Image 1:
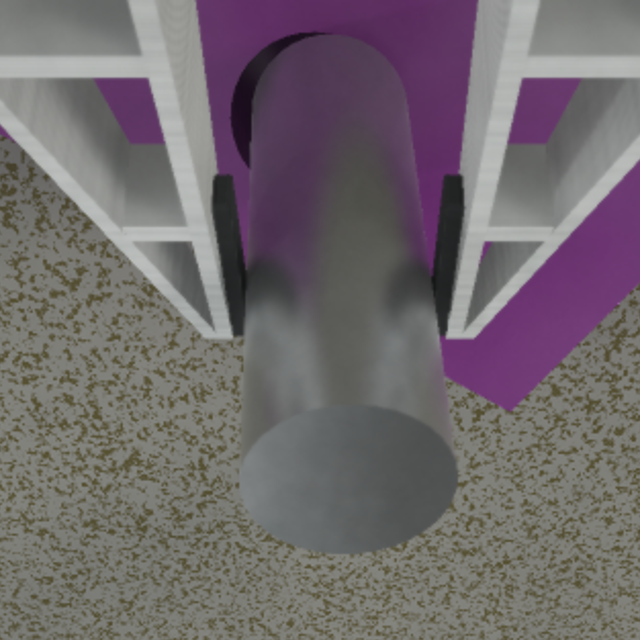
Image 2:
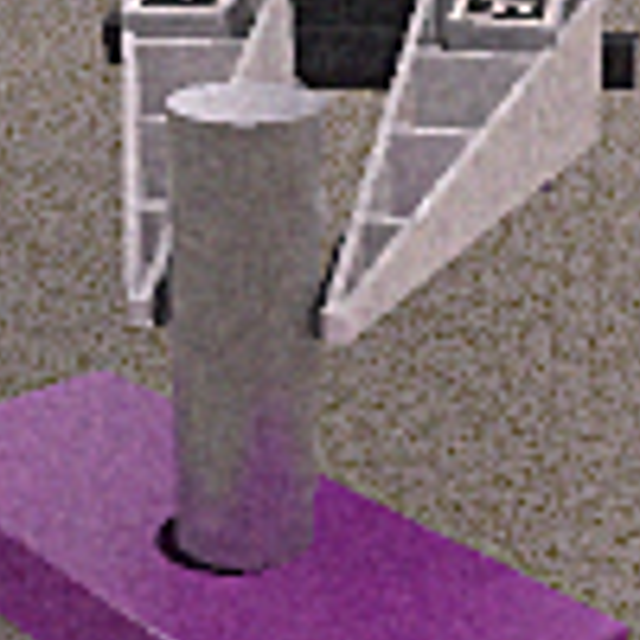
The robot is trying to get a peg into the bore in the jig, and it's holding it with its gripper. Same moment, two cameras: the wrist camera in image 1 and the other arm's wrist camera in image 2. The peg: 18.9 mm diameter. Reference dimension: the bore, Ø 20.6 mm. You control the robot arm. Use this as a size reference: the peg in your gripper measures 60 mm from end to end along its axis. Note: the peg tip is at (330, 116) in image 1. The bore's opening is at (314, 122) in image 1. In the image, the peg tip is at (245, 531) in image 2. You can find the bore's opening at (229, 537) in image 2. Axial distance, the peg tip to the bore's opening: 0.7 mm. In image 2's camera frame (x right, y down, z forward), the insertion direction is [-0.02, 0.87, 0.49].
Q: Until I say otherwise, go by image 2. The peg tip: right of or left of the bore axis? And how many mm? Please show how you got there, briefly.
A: Tip at (245, 531), bore at (229, 537)
Gap along the axis ≈ 0.7 mm
Pushed straight in, it lands at (245, 535)
Its miss has a component of 15.7 px right
Scale that way ≈ 7.28 px/mm
Offset = 15.7 / 7.28 = 2.2 mm
Answer: right, 2.2 mm
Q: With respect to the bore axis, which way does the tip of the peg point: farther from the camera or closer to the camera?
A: farther
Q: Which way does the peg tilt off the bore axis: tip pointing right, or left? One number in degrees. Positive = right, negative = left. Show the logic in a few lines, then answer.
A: Tip at (245, 531)
50 mm back along its center line: (245, 182)
If it were straight, that would be at (243, 176)
The difference has a component of 2.1 px right
At about 8.16 px/mm, that's 2.1 / 8.16 = 0.3 mm
Its rear end leans asin(0.3 / 50) = 0° that way
Answer: 0
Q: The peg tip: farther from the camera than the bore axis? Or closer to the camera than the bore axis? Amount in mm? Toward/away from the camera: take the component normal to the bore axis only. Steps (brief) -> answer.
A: Image 2: tip at (245, 531), bore at (229, 537)
Image 1: tip at (330, 116), bore at (314, 122)
Let g be the gap along the axis, d the offset away from image 2's camera, and s the offset to the right in image 2
s ≈ 2.2 mm
In image 2 it looks 0.8 mm out along the axis: 0.87 g + 0.49 d = 0.8
In image 1 it looks -0.7 mm out along the axis: 0.43 g - 0.85 d - 0.29 s = -0.7
Solving: g = 0.7 mm, d = 0.4 mm
Answer: farther, 0.4 mm
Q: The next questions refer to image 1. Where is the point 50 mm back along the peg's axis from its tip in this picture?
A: (344, 403)
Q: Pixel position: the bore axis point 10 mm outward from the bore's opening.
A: (314, 164)
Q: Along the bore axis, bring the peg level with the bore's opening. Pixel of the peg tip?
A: (330, 114)
